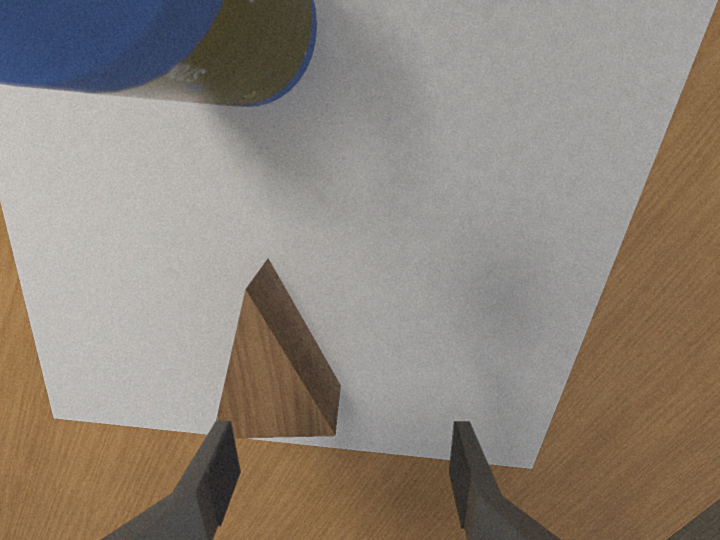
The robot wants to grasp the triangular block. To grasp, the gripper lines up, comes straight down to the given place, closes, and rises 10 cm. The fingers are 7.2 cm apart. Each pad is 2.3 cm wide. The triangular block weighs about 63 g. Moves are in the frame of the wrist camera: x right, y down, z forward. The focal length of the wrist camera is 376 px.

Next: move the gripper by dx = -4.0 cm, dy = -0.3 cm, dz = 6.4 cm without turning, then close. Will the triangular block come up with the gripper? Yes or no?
Yes

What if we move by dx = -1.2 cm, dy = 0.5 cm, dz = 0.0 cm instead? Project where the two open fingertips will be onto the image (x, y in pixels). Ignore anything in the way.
(199, 463) and (413, 464)

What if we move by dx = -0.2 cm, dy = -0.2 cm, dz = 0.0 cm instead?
(230, 441) and (444, 442)

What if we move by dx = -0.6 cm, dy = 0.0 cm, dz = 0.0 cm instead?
(218, 446) and (432, 447)

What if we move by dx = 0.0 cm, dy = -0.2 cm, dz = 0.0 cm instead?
(236, 441) and (450, 441)

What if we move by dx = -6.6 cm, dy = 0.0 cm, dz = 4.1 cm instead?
(118, 403) and (279, 403)

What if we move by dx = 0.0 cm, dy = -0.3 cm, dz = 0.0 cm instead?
(236, 438) and (450, 439)
